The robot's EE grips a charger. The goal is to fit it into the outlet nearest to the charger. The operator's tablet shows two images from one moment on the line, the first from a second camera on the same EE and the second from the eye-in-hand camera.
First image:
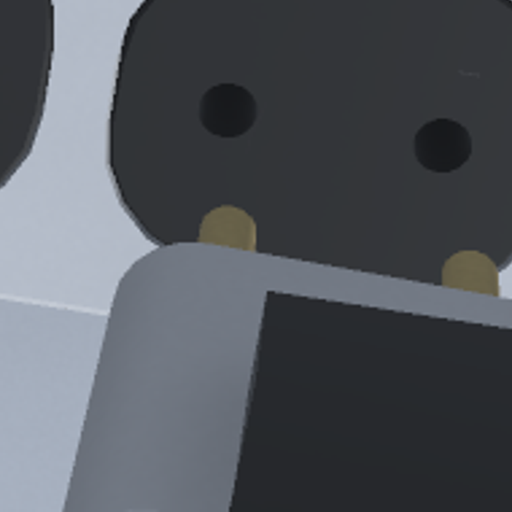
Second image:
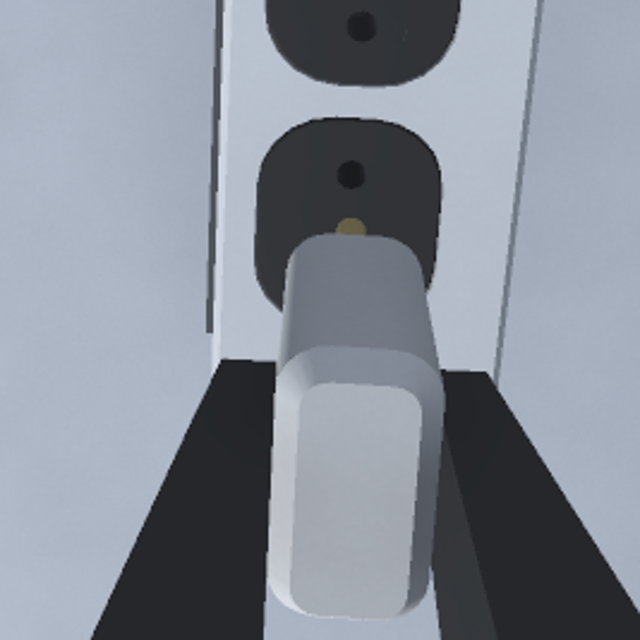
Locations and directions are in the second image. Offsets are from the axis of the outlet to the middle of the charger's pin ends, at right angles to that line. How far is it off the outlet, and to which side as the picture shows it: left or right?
1 mm to the left
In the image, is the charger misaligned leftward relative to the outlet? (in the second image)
Yes
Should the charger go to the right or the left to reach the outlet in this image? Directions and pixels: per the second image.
The right
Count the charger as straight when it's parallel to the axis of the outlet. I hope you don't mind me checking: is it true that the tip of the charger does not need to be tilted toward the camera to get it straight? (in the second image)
No
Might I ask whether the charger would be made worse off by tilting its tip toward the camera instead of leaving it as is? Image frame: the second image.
No
